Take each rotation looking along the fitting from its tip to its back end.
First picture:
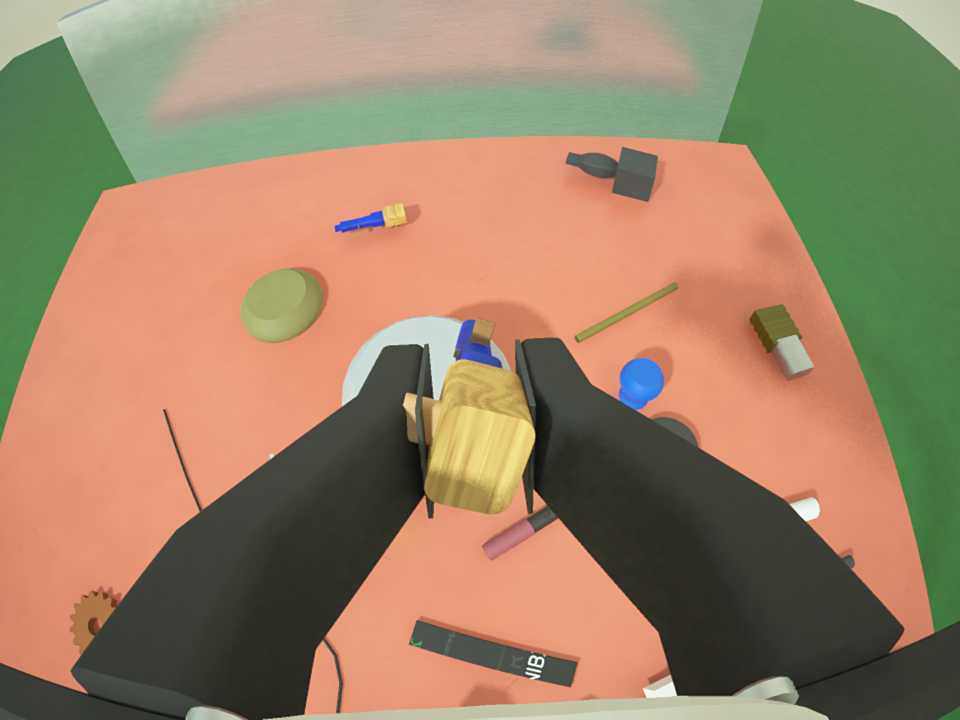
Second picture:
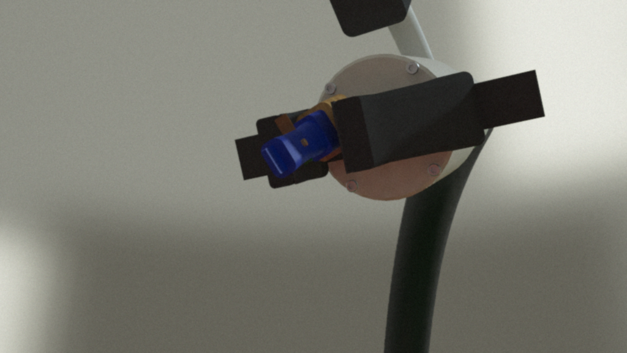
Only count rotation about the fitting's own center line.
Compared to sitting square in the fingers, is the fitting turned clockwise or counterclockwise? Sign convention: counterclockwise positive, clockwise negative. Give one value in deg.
+18
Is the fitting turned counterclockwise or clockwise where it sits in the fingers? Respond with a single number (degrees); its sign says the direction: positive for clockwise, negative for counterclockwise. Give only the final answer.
-18
